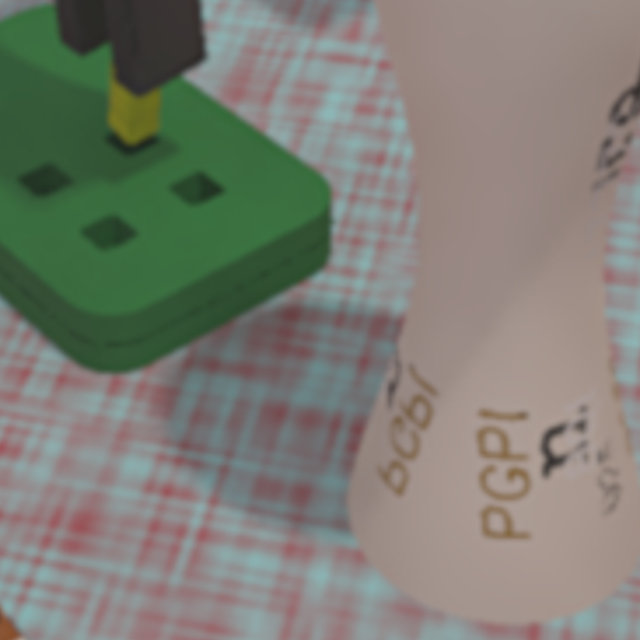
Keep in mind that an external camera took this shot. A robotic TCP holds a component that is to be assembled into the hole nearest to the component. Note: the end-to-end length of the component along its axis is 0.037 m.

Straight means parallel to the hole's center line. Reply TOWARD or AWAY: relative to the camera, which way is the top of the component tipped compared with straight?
TOWARD
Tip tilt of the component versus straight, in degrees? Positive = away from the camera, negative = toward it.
+11°
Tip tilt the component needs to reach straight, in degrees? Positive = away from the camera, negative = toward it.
-11°
